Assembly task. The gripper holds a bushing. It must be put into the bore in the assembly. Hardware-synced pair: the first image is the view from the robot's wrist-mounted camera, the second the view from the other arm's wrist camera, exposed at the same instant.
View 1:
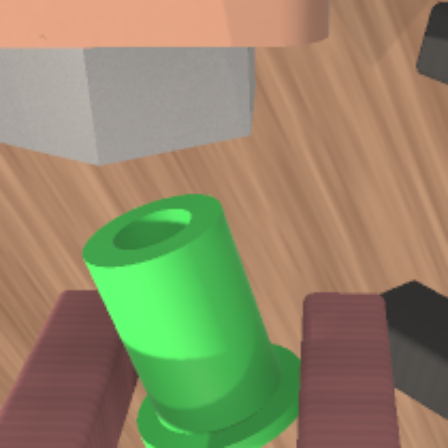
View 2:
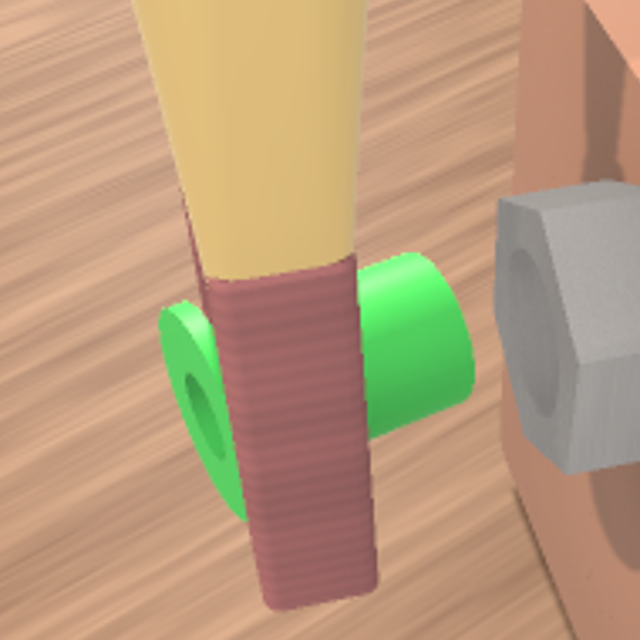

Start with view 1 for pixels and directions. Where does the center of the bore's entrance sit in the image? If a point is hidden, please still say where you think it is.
[125, 110]
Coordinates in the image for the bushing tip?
[152, 228]
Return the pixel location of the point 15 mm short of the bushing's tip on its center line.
[198, 341]
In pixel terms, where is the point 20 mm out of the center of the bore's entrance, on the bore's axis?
[145, 276]
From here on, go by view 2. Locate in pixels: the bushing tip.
[433, 328]
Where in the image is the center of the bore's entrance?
[531, 334]
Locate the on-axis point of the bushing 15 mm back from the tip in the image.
[299, 380]
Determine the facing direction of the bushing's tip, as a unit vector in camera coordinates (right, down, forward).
[0.88, -0.38, 0.29]
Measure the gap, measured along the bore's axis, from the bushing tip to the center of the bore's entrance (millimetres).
11.2
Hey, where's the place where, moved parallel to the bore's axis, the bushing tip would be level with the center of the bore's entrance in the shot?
[541, 309]
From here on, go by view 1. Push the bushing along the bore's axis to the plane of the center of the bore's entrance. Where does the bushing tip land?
[141, 127]
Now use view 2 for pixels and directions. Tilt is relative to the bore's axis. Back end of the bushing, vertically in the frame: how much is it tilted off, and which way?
10.1°, down
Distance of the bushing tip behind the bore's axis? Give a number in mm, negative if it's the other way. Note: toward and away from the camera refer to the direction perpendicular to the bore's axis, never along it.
-5.4
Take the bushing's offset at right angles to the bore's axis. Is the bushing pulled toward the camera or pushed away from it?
pulled
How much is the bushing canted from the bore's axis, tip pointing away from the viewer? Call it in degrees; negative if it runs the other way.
11.9
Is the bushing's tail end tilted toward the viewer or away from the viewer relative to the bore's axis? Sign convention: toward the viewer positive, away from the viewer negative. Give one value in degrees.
11.9
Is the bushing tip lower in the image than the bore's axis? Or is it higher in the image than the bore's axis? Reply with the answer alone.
Higher
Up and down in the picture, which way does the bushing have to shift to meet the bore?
Down
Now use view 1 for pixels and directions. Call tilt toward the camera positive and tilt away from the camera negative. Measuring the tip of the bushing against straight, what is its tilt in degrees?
-3.4°
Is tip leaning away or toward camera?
away
